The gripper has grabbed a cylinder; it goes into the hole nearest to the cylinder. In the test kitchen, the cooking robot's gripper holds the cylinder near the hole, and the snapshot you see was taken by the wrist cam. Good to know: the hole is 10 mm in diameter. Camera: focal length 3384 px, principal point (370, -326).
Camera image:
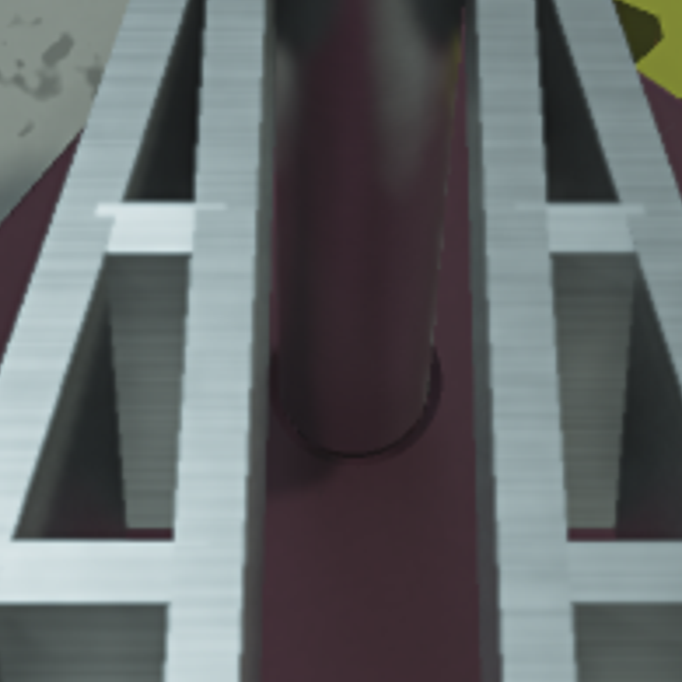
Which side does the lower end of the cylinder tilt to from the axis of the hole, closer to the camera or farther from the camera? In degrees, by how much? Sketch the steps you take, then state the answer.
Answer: If it were straight, the cylinder would be seen about 18° from end-on
It's seen about 20° from end-on
Its rear end leans 20 - 18 = 2° farther from the camera, so its lower end points closer to the camera
=> 2° closer
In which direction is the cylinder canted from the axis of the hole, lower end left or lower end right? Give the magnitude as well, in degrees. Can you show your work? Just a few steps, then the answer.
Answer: Lower end at (353, 387)
50 mm back along its center line: (366, 53)
If it were straight, that would be at (348, 84)
The difference has a component of 18.2 px right
At about 19.01 px/mm, that's 18.2 / 19.01 = 1.0 mm
Its rear end leans asin(1.0 / 50) = 1° that way, so its lower end points left
=> 1° left
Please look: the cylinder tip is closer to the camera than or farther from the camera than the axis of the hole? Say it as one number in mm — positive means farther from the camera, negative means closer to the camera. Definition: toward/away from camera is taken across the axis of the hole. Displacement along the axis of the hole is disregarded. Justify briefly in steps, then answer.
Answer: Lower end at (353, 387), hole at (355, 380)
Gap along the axis ≈ 2.4 mm
Pushed straight in, it lands at (353, 398)
Its miss has a component of 18.2 px closer to the camera
Scale that way ≈ 14.73 px/mm
Offset = 18.2 / 14.73 = 1.2 mm
=> -1.2
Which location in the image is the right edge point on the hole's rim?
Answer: (430, 379)
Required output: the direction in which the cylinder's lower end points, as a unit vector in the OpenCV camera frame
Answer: [-0.02, 0.53, 0.85]
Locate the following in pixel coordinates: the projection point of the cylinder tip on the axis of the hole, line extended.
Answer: (355, 368)
